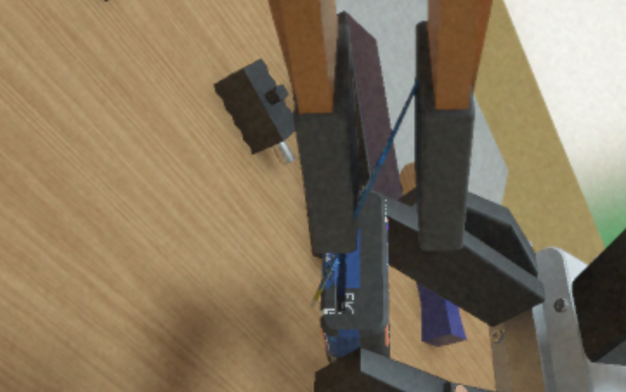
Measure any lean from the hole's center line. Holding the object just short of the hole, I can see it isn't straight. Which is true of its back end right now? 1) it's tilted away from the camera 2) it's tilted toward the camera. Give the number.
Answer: 2
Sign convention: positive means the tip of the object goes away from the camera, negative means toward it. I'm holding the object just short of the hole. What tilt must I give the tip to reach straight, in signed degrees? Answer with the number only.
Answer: -12
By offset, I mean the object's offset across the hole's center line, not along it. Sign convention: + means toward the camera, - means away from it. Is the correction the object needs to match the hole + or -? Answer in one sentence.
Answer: The correction is -.
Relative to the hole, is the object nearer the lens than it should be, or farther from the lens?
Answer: Nearer
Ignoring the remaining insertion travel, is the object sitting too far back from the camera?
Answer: No.
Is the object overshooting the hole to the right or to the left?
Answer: left
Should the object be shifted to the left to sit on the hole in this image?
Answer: No
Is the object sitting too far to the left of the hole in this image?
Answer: Yes
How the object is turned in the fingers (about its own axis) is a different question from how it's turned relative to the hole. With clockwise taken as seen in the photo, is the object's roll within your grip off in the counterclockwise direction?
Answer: No
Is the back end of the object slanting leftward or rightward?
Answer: It slants rightward.
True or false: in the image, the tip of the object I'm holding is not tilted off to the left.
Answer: False
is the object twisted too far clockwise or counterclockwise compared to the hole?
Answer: clockwise
